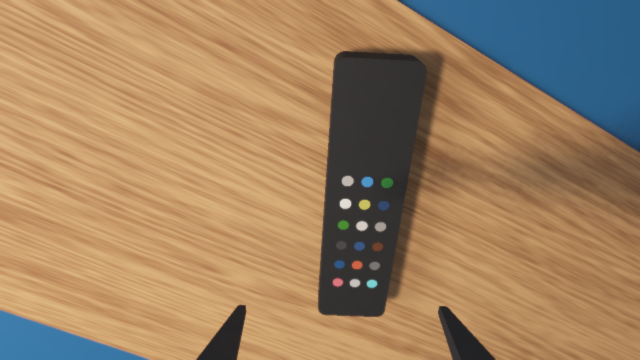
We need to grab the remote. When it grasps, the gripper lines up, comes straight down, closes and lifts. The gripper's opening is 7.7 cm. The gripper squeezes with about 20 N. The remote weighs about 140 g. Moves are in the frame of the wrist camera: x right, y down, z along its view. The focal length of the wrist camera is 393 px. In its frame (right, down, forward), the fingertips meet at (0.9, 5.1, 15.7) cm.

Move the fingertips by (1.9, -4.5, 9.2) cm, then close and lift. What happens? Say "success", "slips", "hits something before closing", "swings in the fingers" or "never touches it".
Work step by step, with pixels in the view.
Open fingertips: (302, 190) and (423, 191)
Their height above the table: 1.2 cm
Way in: clear.
The fingers overlap it by 0.8 cm from their tips.
Width at the pads: 4.8 cm
Once gripped, the pads press on it head-on.
Weight: about 140 g
Center of mass: (362, 201), 1.0 cm horizontally from the middle of where it's gripped
The pads can hold that.
Answer: success
